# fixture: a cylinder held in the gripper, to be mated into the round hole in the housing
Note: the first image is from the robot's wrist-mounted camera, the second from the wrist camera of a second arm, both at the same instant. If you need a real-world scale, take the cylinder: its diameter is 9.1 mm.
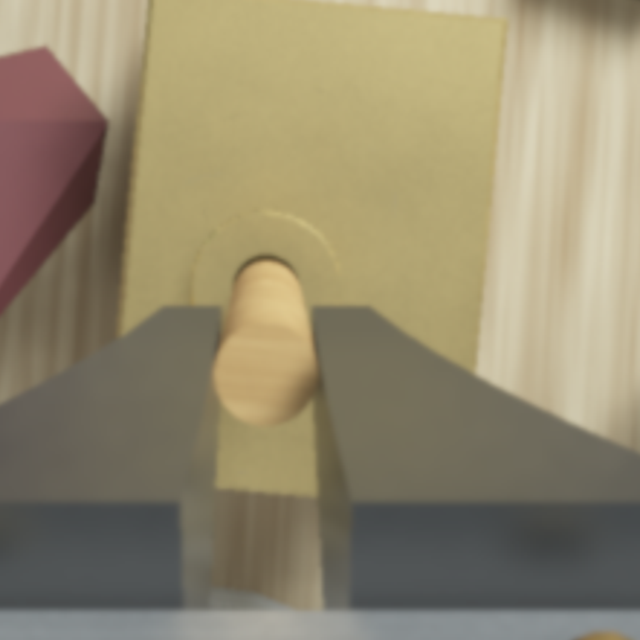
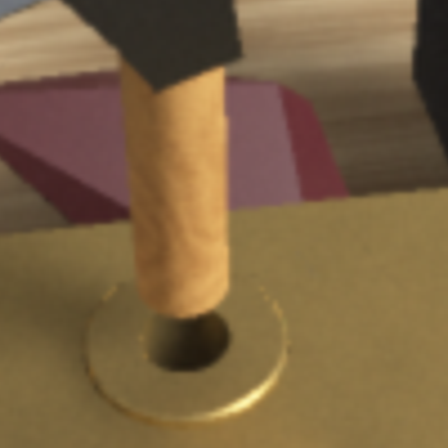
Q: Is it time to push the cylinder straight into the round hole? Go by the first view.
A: Yes. It's lined up and straight, so guide it straight in.
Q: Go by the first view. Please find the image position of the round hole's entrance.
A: (265, 288)
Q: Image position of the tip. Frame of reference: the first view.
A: (266, 296)
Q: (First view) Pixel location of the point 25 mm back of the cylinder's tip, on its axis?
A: (266, 326)
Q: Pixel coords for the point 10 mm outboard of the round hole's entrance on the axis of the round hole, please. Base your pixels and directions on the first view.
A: (265, 297)
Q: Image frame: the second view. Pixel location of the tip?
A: (182, 283)
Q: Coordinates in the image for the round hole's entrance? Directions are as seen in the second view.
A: (185, 337)
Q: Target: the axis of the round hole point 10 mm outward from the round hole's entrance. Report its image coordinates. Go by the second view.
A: (181, 272)
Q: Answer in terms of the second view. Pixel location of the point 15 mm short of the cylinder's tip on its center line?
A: (176, 173)
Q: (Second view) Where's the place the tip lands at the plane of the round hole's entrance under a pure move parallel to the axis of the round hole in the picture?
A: (185, 338)
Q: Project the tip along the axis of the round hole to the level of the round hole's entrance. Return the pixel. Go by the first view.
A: (266, 288)
